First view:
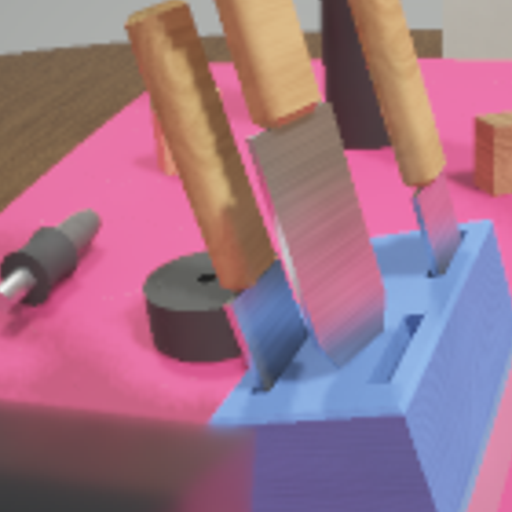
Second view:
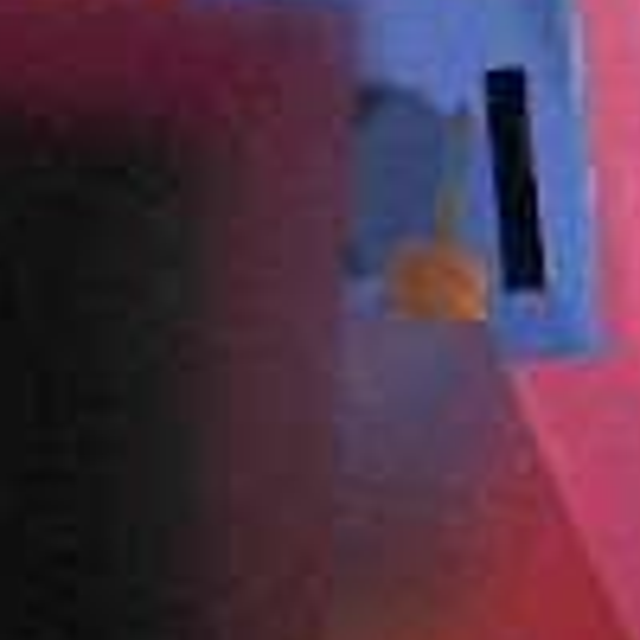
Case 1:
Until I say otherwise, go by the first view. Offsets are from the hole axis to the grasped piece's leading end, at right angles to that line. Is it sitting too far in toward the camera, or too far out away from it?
Too far out away from it

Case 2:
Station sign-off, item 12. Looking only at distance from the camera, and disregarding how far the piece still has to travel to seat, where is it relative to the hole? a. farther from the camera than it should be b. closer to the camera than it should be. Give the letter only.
a

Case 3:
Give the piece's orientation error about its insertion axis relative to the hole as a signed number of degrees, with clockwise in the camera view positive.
15°

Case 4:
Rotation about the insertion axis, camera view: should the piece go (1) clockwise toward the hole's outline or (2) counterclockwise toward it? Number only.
2

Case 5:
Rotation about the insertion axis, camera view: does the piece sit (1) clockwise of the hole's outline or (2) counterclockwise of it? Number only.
1

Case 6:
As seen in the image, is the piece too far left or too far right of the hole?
Too far left

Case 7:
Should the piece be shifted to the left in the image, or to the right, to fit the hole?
It should be shifted to the right.

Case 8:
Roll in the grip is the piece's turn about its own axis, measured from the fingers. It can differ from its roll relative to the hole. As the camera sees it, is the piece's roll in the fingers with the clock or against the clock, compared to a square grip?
with the clock

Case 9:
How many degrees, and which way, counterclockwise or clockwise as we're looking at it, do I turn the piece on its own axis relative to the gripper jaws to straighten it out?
5 degrees counterclockwise

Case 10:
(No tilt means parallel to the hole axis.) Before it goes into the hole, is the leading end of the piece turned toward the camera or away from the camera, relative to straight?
toward
